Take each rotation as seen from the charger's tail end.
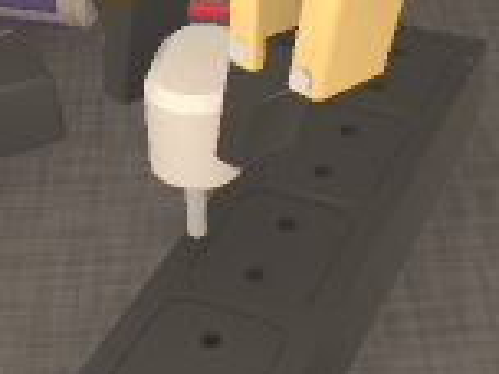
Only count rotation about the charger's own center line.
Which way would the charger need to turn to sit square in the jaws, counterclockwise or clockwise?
clockwise
